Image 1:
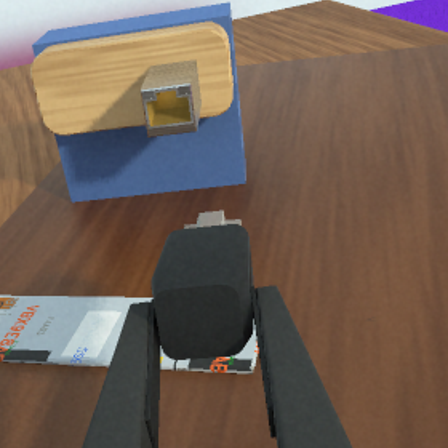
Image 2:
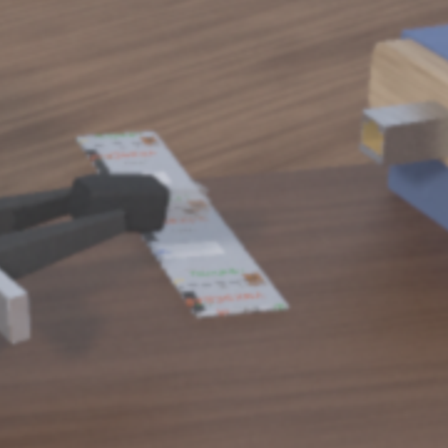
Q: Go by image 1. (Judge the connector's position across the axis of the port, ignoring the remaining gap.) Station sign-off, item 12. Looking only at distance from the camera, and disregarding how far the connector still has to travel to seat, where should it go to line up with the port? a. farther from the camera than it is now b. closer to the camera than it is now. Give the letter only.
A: b
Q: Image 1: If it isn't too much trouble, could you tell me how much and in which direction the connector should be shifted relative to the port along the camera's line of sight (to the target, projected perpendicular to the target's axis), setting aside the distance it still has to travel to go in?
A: 1.2 mm toward the camera
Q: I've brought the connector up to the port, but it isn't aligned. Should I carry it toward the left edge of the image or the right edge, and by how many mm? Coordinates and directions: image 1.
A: The left edge, 16.5 mm
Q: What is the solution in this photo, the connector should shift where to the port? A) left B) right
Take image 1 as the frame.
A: A
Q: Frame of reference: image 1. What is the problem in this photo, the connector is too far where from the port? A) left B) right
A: B
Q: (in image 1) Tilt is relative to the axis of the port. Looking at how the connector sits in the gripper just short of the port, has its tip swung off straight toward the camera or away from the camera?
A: Its tip has swung 8° away from the camera.
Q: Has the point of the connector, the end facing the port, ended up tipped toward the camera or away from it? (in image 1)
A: Away from it
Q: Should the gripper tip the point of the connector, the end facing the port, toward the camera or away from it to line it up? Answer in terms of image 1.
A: Toward the camera
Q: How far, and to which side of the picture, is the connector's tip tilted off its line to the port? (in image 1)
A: 3° to the right
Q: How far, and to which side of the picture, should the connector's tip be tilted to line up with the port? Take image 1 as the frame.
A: 3° to the left
